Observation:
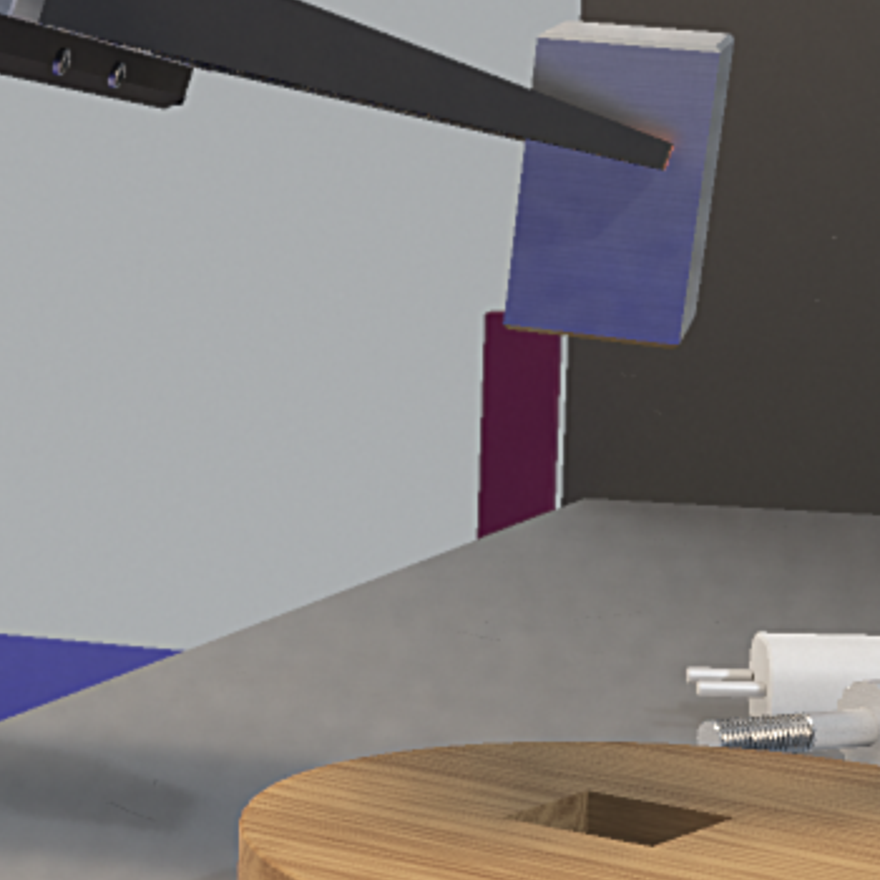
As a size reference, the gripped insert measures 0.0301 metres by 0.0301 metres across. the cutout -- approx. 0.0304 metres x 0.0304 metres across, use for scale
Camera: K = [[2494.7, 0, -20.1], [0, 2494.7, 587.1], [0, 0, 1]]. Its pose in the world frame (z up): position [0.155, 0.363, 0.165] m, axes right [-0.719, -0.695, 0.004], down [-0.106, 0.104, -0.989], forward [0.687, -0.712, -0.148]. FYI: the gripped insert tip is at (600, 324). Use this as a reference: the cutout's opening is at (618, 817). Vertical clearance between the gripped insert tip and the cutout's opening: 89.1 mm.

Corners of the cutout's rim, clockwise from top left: (501, 817), (588, 790), (735, 817), (651, 847)
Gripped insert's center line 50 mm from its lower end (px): (637, 40)
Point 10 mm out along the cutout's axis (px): (620, 763)
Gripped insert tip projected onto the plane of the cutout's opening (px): (580, 810)

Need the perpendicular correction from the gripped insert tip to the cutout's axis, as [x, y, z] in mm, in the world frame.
[-7.9, 0.0, 0.0]

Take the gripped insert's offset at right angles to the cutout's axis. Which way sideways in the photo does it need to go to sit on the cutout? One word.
right

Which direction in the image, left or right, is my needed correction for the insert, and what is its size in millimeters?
Right, 7 mm

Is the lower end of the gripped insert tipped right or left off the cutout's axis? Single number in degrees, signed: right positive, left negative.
-5.0

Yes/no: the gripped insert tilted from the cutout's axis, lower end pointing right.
No

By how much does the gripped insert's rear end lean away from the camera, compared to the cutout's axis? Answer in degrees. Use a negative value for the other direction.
-8.4

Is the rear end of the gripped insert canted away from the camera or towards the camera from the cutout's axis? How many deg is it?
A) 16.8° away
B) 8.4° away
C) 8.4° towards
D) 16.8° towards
C

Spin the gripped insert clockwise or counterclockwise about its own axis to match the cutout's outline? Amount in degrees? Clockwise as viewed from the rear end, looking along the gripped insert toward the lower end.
Clockwise, 23.8°

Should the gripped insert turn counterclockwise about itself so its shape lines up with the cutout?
No

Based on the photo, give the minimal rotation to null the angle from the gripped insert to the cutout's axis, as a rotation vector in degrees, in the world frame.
[5, 8, 0]

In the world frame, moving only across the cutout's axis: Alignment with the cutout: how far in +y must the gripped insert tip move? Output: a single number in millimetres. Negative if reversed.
0

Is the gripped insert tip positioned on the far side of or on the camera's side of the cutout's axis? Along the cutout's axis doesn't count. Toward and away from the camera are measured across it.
Far side

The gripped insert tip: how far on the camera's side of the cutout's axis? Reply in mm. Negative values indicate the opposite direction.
-4
